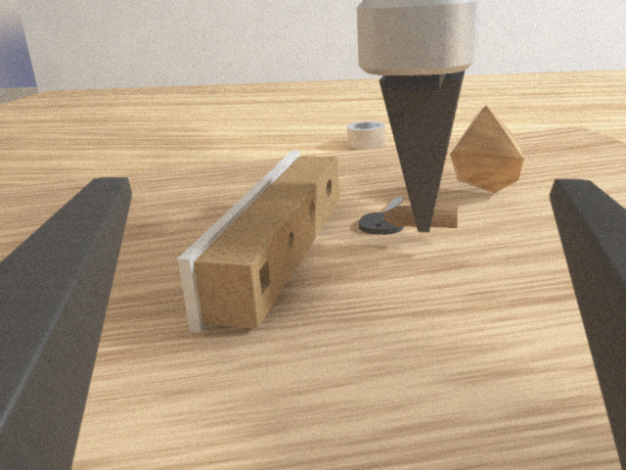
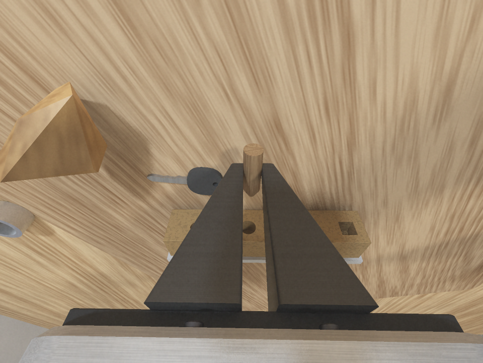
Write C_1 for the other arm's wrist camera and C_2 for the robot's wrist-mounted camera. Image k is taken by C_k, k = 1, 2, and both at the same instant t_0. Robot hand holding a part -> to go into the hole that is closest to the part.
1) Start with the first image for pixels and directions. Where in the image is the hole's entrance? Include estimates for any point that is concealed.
(312, 211)
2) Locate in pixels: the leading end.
(384, 215)
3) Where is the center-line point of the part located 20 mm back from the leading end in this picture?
(426, 216)
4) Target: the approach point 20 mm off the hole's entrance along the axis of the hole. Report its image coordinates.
(351, 213)
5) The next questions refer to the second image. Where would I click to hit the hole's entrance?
(248, 227)
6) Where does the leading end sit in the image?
(251, 194)
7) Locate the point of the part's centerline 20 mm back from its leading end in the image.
(252, 170)
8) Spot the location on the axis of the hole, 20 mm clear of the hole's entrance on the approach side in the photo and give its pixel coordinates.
(248, 211)
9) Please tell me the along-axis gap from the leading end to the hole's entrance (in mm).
36.8
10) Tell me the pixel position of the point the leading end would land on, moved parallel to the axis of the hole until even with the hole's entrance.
(249, 227)
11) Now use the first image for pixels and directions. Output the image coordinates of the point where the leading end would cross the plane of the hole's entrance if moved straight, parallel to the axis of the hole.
(311, 213)
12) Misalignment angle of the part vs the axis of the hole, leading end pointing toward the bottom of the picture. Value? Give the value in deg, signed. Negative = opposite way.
+1
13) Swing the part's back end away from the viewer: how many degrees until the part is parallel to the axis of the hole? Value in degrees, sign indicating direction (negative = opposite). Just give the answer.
+1
